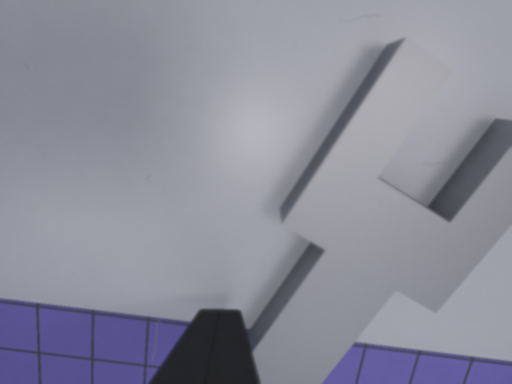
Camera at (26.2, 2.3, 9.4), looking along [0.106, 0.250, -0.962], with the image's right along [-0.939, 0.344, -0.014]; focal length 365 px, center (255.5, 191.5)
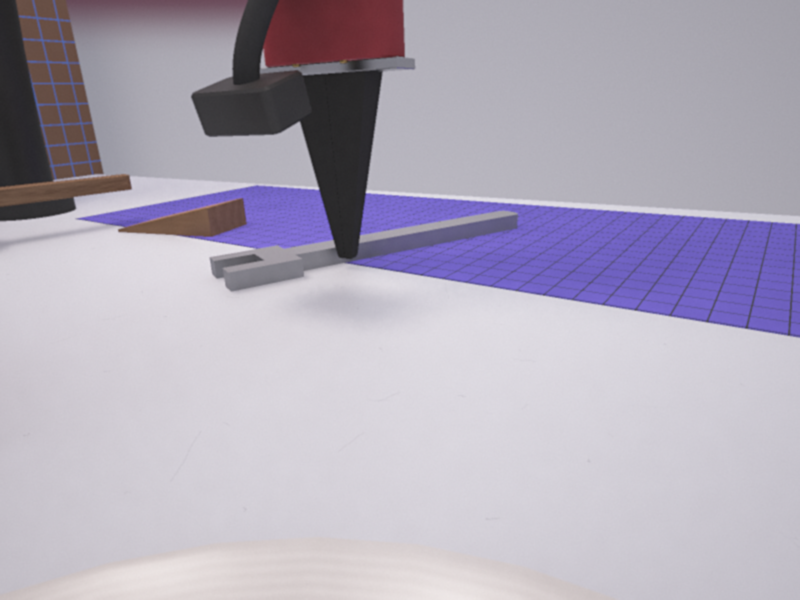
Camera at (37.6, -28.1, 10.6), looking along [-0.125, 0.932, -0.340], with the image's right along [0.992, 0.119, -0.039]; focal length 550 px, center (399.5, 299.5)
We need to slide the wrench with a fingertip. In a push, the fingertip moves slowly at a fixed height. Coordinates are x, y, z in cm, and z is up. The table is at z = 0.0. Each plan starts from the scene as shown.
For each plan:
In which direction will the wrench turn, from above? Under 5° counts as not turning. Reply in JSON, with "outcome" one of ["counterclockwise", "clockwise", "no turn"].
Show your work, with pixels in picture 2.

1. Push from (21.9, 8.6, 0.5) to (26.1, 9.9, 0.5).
Center of mass: (373, 244)
Path: (250, 256) to (312, 251)
Looking along the push, its line passes 0.1 cm right of the center of mass.
That leaves almost no lever to turn it.
Answer: {"outcome": "no turn"}

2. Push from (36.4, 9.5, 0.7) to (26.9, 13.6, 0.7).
Center of mass: (373, 244)
Path: (452, 250) to (333, 237)
Looking along the push, its line passes 0.7 cm right of the center of mass.
Pushing on the right turns it counterclockwise.
Answer: {"outcome": "counterclockwise"}

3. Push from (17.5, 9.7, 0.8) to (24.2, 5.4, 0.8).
Center of mass: (373, 244)
Path: (199, 248) to (265, 264)
Looking along the push, its line passes 8.3 cm right of the center of mass.
Pushing on the right turns it counterclockwise.
Answer: {"outcome": "counterclockwise"}

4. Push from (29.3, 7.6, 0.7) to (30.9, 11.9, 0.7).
Center of mass: (373, 244)
Path: (347, 257) to (380, 242)
Looking along the push, its line passes 0.2 cm right of the center of mass.
That leaves almost no lever to turn it.
Answer: {"outcome": "no turn"}

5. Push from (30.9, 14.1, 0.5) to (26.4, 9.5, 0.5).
Center of mass: (373, 244)
Path: (384, 237) to (313, 252)
Looking along the push, its line passes 1.6 cm right of the center of mass.
The fingertip meets that side 84° from head-on, so it slides along it, and the force ends up near the center of mass.
Answer: {"outcome": "no turn"}

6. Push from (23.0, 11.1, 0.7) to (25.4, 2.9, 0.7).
Center of mass: (373, 244)
Path: (276, 245) to (268, 278)
Looking along the push, its line passes 7.2 cm right of the center of mass.
Pushing on the right turns it counterclockwise.
Answer: {"outcome": "counterclockwise"}

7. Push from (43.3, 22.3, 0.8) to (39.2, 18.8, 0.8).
Center of mass: (373, 244)
Path: (533, 211) to (489, 219)
Looking along the push, its line passes 0.1 cm left of the center of mass.
That leaves almost no lever to turn it.
Answer: {"outcome": "no turn"}

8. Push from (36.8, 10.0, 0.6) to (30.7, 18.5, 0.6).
Center of mass: (373, 244)
Path: (458, 248) to (389, 224)
Looking along the push, its line passes 4.3 cm right of the center of mass.
Pushing on the right turns it counterclockwise.
Answer: {"outcome": "counterclockwise"}
